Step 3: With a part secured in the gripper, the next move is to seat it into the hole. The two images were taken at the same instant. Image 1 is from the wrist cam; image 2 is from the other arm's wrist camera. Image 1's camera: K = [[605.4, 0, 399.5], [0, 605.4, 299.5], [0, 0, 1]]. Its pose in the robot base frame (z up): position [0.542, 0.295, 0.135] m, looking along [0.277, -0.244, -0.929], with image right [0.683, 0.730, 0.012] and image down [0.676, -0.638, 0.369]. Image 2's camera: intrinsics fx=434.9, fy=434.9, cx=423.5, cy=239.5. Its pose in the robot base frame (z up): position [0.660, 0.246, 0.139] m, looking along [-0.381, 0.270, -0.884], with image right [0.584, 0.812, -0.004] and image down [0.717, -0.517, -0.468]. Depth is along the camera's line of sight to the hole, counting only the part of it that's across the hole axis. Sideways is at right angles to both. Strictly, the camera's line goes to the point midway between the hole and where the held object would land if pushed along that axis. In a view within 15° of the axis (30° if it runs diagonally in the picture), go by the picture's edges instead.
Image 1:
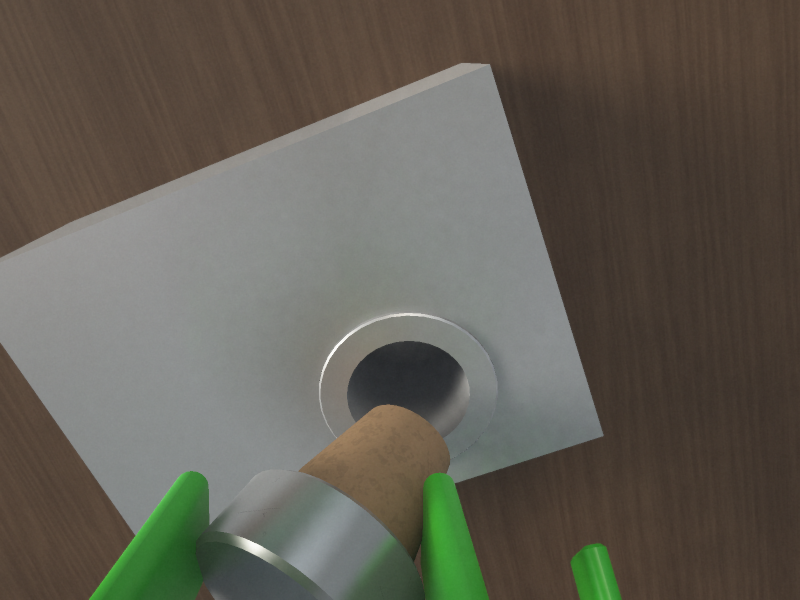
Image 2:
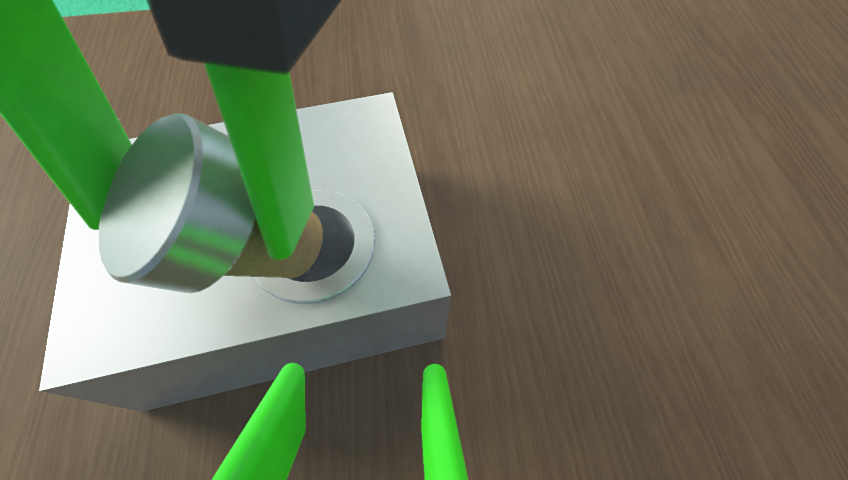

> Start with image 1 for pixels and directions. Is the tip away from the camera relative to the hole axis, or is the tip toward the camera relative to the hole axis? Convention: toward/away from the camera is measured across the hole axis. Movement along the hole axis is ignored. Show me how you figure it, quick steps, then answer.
Image 1: tip at (406,442), hole at (408,396)
Image 2: tip at (296,243), hole at (311,241)
Let g be the gap along the axis, d the offset away from image 1's camera, and s the offset to the right in image 1
s ≈ -0.8 mm
In image 1 it looks 9.0 mm out along the axis: 0.51 g + 0.86 d = 9.0
In image 2 it looks 1.2 mm out along the axis: 0.52 g - 0.71 d - 0.49 s = 1.2
Solving: g = 8.8 mm, d = 5.3 mm
So: away

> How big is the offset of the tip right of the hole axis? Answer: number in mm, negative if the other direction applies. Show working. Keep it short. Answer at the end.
Tip at (406,442), hole at (408,396)
Gap along the axis ≈ 8.9 mm
Pushed straight in, it lands at (405,418)
Its miss has a component of 3.6 px left
Scale that way ≈ 4.75 px/mm
Offset = 3.6 / 4.75 = 0.8 mm
So: -0.8

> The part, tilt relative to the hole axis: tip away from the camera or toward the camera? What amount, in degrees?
toward, 13°
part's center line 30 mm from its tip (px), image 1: (318,567)
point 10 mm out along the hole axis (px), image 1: (409,423)
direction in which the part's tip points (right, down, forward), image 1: [0.49, -0.51, 0.70]
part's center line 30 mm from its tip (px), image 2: (191,208)
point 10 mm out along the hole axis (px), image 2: (302,225)
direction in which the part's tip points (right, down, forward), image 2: [0.53, 0.26, 0.81]
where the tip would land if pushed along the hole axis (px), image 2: (304,257)

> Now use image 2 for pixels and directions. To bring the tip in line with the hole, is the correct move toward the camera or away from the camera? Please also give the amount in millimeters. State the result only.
away, 3.8 mm

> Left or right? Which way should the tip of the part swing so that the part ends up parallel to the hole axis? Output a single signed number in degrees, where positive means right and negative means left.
-32

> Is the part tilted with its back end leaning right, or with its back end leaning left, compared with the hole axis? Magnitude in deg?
left, 32°
